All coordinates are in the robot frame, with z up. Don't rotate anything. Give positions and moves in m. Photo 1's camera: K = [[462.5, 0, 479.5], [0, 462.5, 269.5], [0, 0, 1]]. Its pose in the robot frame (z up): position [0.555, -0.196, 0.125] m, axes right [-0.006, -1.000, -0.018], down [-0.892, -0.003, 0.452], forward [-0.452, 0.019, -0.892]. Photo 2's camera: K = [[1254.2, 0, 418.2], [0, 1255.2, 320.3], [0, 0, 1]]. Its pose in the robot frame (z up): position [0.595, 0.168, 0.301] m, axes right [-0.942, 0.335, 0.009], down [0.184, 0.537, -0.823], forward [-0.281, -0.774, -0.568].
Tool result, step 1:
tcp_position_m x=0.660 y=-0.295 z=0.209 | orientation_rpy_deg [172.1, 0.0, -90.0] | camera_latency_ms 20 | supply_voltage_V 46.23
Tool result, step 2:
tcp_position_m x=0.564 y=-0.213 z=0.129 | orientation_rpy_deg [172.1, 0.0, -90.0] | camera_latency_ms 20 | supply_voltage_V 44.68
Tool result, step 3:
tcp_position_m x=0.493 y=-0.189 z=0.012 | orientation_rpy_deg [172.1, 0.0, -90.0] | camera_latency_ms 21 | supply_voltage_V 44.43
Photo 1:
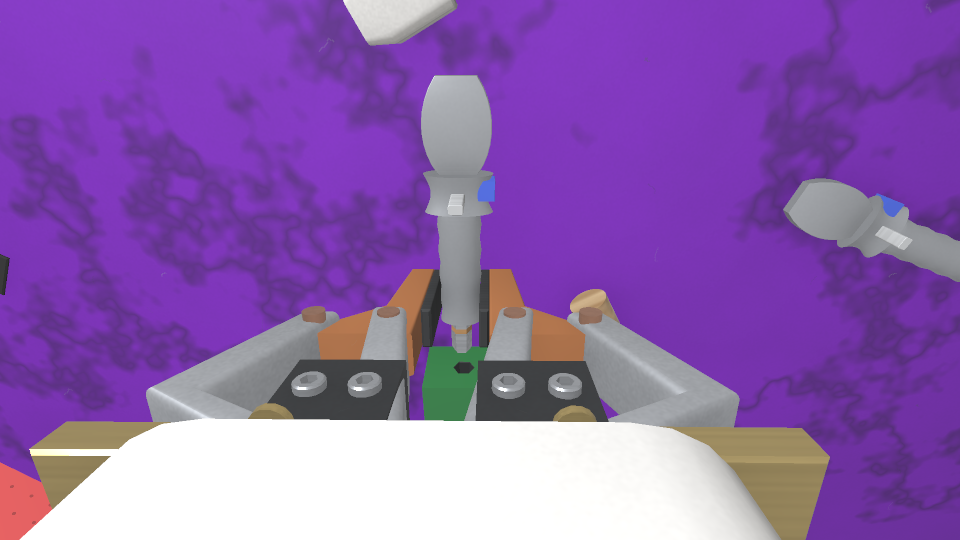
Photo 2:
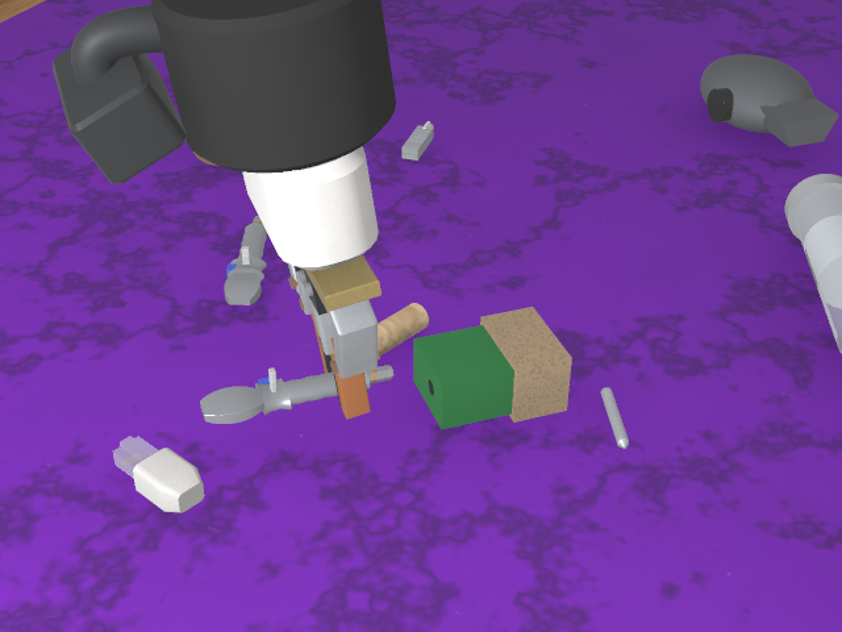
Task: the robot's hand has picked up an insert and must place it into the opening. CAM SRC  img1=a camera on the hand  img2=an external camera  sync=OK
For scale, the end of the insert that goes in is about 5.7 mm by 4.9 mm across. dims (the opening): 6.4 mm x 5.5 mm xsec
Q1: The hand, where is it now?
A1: x=0.493 y=-0.189 z=0.012
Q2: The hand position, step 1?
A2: x=0.660 y=-0.295 z=0.209
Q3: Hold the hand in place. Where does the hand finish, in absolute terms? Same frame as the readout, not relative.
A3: x=0.493 y=-0.189 z=0.012
